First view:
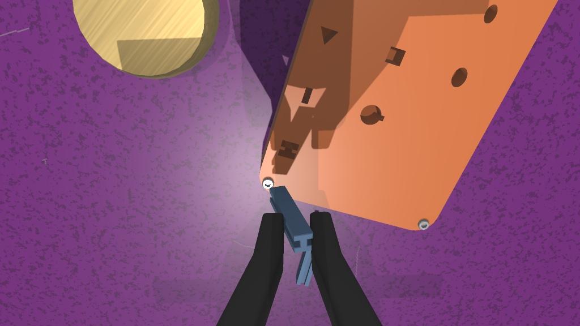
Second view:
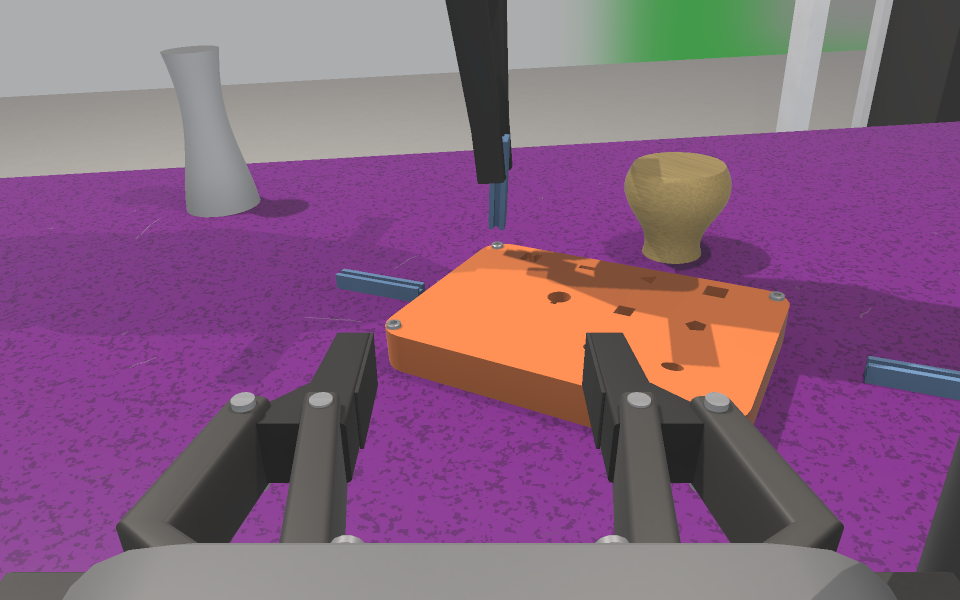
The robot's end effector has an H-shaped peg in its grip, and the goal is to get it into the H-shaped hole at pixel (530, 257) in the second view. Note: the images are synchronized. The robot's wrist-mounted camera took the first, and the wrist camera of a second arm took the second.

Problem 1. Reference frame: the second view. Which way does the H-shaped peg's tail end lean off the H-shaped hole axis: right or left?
Right
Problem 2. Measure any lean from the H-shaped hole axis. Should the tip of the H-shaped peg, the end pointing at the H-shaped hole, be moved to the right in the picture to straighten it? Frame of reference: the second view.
Yes
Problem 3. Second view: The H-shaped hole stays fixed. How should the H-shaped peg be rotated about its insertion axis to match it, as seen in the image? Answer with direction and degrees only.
clockwise 18.7 degrees
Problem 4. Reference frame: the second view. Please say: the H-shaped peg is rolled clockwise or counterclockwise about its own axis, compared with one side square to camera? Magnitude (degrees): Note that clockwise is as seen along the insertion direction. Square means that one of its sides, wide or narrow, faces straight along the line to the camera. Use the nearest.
Hard to tell from this view: somewhere between 19.0 degrees clockwise and 11.0 degrees counterclockwise. A closer look or another angle would help.
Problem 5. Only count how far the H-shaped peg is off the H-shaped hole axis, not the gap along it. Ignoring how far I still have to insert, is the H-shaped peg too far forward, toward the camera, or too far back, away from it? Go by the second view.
It's too far back.
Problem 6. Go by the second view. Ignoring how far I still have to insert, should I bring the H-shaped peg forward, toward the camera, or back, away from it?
I should bring it forward.
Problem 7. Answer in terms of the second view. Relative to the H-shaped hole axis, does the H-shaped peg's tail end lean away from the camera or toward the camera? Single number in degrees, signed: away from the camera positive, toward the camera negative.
-14.0
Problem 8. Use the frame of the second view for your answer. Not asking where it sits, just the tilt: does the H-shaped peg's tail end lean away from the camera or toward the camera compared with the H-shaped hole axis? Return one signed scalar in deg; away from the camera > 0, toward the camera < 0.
-14.0
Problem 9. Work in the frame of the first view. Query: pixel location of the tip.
x=277, y=193
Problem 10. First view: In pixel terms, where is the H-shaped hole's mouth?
x=288, y=149
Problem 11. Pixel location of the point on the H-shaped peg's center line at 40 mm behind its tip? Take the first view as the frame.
x=300, y=236
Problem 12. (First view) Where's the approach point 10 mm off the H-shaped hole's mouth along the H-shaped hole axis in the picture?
x=288, y=159
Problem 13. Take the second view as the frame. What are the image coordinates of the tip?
x=497, y=225
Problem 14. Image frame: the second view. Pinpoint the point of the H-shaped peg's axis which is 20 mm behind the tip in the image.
x=498, y=188
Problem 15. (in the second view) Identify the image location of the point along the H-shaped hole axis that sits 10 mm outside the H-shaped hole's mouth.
x=530, y=237
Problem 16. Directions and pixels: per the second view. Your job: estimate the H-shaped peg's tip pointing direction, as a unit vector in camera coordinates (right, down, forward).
[-0.01, 0.75, 0.66]
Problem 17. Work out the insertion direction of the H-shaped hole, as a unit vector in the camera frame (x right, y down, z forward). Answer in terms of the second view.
[0.04, 0.89, 0.46]
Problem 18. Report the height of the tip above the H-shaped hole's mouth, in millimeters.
12.8 mm
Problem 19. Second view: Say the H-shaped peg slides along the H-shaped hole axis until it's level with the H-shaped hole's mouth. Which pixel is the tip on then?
x=498, y=250
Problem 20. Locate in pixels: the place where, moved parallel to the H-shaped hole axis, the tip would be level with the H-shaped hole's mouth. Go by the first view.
x=277, y=180
